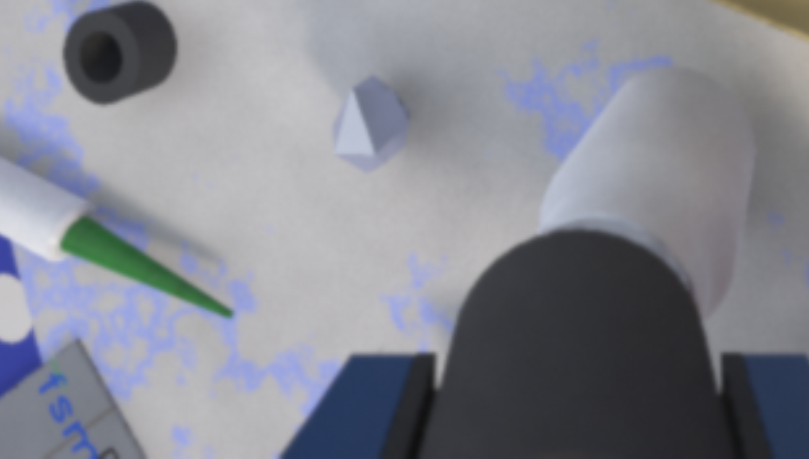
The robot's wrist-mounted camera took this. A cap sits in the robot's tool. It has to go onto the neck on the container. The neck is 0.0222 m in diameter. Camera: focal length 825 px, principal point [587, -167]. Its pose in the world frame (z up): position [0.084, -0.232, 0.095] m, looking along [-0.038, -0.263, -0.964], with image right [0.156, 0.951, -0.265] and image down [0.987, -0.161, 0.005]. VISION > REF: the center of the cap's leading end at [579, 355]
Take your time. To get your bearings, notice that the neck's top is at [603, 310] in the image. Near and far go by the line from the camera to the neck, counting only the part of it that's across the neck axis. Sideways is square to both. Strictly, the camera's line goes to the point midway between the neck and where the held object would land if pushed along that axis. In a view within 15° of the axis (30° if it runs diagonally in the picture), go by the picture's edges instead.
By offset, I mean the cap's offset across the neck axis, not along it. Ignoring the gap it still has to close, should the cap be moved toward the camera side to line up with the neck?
No

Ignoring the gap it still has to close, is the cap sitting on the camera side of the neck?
Yes

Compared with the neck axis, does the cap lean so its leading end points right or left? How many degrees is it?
14° left

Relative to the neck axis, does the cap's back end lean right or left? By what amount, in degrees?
14° right

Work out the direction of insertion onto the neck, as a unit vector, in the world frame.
[0.00, 0.00, -1.00]

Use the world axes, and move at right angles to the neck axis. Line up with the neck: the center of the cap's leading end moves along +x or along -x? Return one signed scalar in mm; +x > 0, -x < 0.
2

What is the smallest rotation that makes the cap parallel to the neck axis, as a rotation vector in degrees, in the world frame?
[15, -2, 0]

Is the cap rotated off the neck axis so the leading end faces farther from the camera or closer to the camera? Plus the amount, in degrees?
6° farther

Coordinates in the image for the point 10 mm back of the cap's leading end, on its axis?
[578, 425]

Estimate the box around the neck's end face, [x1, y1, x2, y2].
[517, 218, 695, 403]

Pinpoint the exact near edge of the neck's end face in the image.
[639, 230]

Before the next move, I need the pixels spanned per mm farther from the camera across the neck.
8.1

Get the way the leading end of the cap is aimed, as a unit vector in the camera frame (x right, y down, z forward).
[0.00, 0.00, 1.00]

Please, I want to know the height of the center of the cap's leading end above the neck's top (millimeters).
11

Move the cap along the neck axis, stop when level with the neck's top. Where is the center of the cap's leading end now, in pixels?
[605, 297]

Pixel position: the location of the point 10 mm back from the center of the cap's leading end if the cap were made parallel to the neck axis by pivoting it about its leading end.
[549, 422]

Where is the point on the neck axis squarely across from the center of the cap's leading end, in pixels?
[577, 370]

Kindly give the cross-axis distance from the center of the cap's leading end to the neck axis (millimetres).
2
